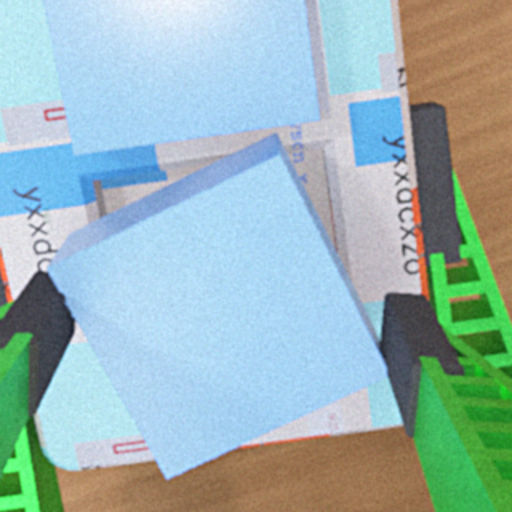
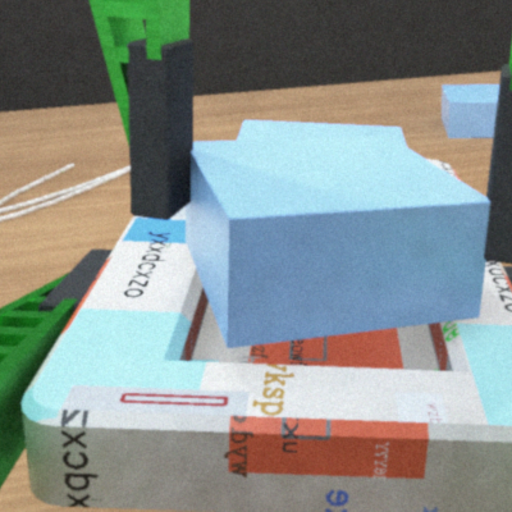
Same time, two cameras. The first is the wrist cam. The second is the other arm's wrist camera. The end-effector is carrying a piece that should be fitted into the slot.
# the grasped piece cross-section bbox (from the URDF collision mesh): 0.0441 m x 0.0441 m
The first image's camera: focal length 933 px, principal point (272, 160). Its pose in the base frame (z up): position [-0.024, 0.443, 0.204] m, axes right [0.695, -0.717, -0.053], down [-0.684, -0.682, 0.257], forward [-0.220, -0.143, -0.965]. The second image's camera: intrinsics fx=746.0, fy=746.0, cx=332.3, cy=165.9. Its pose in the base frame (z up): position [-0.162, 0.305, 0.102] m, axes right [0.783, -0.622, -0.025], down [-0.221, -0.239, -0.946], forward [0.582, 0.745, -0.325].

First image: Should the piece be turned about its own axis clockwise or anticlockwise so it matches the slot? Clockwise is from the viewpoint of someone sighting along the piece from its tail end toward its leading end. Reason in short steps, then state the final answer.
Across its leading end, its midline runs from (124, 329) to (327, 232)
Matched to the slot, that would run from (112, 297) to (337, 265)
So it's rolled about 18° anticlockwise
Answer: Clockwise

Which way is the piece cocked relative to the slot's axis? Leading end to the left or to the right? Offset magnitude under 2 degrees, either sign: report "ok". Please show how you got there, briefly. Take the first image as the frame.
Leading end at (225, 281)
20 mm back along its center line: (221, 319)
If it were straight, that would be at (222, 325)
The difference has a component of 0.8 px to the left
At about 5.77 px/mm, that's 0.8 / 5.77 = 0.1 mm
Its tail end leans asin(0.1 / 20) = 0° that way
Answer: ok

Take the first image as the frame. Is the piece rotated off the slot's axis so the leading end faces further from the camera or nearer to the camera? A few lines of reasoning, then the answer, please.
If it were straight, the piece would be seen about 22° from end-on
It's seen about 19° from end-on
Its tail end leans 22 - 19 = 3° nearer to the camera, so its leading end points further from the camera
Answer: Further

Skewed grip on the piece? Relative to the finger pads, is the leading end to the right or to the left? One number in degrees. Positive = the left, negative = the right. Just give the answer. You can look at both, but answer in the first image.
0

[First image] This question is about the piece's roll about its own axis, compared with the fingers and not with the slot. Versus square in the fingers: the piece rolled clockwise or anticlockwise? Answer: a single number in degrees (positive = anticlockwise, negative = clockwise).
30

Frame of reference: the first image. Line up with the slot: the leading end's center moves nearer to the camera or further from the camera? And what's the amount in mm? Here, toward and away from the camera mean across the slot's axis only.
0.1 mm further
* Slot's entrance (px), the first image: (225, 276)
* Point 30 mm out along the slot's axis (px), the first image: (221, 343)
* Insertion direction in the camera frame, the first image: [-0.02, -0.25, 0.97]
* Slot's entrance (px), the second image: (318, 291)
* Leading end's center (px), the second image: (319, 276)
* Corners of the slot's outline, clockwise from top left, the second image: (216, 236), (421, 245), (455, 364), (177, 353)
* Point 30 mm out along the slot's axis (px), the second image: (326, 141)
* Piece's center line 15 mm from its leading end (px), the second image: (323, 202)
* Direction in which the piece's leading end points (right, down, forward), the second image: [-0.05, 0.96, 0.28]
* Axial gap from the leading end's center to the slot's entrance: 3.0 mm
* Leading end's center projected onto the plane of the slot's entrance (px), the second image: (318, 290)
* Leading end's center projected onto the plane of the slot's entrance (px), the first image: (225, 275)
